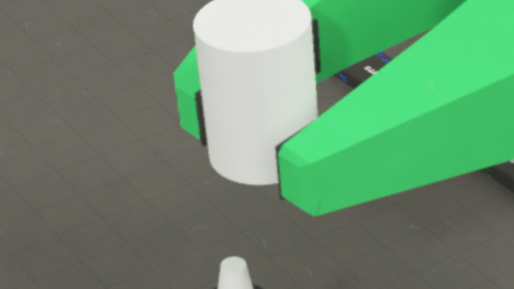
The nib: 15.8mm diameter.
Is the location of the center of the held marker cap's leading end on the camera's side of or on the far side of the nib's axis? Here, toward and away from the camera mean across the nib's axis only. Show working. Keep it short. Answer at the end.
Bottom at [264, 153], nib at [233, 264]
Gap along the axis ≈ 18.4 mm
Pushed straight on, it lands at [269, 232]
Its miss has a component of 29.4 px away from the camera
Scale that way ≈ 3.2 px/mm
Offset = 29.4 / 3.2 = 9.2 mm
So: far side
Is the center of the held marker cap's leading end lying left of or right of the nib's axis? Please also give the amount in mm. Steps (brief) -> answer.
Bottom at [264, 153], nib at [233, 264]
Gap along the axis ≈ 18.4 mm
Pushed straight on, it lands at [269, 232]
Its miss has a component of 37.5 px right
Scale that way ≈ 5.28 px/mm
Offset = 37.5 / 5.28 = 7.1 mm
So: right, 7.1 mm
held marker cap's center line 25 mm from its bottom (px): [253, 35]
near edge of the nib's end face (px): [233, 272]
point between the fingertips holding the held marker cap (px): [237, 146]
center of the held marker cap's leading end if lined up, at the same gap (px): [227, 183]
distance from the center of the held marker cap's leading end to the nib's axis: 11.6 mm
